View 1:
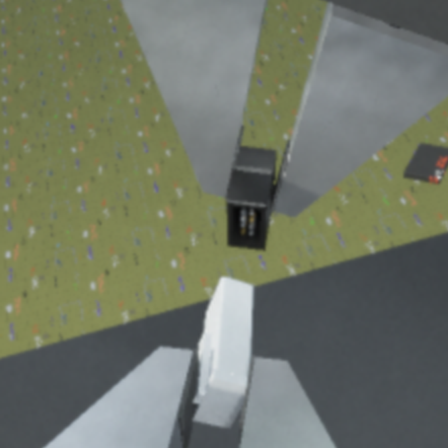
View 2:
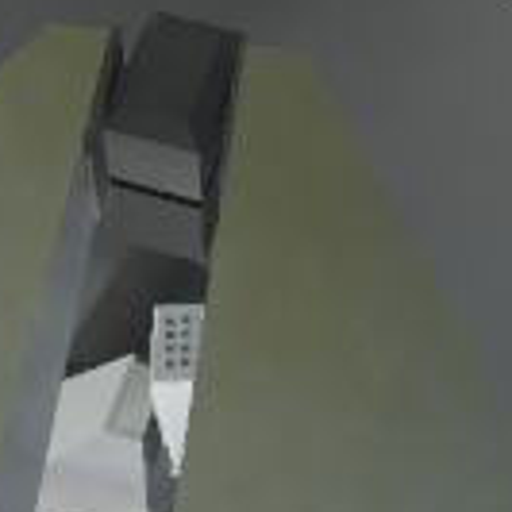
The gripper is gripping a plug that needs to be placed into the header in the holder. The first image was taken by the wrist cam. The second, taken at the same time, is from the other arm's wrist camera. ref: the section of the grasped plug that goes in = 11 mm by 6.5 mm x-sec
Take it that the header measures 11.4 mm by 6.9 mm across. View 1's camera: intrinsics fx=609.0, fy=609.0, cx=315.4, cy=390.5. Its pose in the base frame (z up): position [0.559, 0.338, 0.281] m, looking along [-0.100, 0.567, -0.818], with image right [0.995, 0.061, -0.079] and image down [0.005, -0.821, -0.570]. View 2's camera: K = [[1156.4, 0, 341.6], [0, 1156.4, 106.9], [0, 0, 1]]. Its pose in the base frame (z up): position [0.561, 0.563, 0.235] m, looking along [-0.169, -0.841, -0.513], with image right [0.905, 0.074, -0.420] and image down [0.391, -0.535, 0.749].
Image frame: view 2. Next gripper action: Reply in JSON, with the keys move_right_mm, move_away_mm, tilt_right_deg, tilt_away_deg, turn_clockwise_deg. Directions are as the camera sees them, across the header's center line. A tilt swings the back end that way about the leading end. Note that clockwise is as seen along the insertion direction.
{"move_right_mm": 1.7, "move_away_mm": 4.7, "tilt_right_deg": -3, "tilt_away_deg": 6, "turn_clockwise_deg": -19}

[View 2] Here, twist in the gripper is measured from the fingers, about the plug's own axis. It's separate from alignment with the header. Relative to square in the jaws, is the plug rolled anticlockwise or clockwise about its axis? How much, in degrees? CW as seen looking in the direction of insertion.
Clockwise, 19 deg

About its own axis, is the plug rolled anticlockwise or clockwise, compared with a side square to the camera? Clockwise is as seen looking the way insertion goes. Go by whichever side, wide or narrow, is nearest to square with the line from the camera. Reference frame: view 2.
Anticlockwise

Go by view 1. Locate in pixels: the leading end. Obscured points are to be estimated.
(229, 299)

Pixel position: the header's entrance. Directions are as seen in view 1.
(246, 227)

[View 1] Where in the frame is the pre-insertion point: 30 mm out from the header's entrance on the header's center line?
(227, 320)

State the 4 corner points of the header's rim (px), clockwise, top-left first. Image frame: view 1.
(231, 206), (261, 209), (260, 247), (232, 244)

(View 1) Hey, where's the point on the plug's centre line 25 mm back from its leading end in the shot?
(222, 393)

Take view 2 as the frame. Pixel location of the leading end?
(178, 341)

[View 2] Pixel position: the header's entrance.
(182, 196)

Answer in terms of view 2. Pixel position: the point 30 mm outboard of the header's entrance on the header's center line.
(189, 309)

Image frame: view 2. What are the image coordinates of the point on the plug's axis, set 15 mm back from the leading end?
(189, 394)

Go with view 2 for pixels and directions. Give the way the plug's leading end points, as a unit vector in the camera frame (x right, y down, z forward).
[0.01, -0.64, -0.77]

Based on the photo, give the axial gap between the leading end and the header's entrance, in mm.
28.8 mm

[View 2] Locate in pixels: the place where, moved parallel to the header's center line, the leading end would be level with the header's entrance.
(168, 236)

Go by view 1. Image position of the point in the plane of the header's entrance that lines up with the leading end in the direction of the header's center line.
(247, 210)

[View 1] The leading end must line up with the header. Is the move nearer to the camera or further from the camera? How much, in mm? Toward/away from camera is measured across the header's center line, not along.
Further, 4.9 mm

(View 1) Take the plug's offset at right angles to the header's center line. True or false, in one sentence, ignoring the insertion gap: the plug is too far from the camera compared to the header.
False, it is not too far from the camera.
